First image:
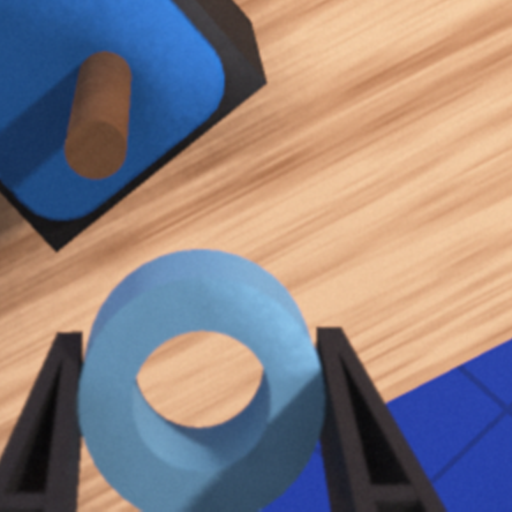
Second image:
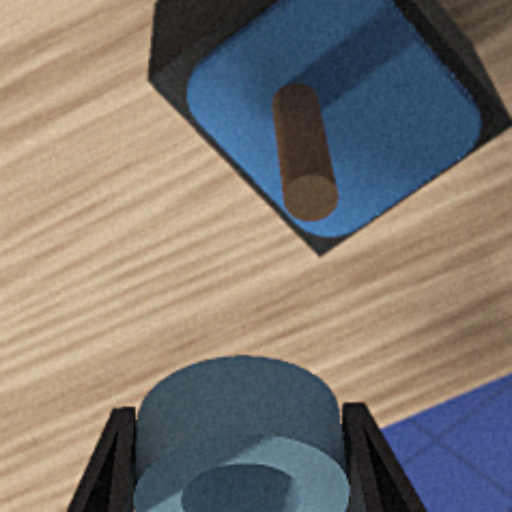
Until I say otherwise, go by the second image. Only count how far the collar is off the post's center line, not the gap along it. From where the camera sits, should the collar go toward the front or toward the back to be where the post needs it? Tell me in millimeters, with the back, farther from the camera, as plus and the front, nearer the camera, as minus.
+4.8 mm
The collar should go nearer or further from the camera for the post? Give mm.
Further, 4.8 mm.
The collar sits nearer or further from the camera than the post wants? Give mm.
Nearer, 4.8 mm.
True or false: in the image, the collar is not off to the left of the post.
False
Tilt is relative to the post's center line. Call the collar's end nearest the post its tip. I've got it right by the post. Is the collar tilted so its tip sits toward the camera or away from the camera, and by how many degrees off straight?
Tip toward the camera, 11°
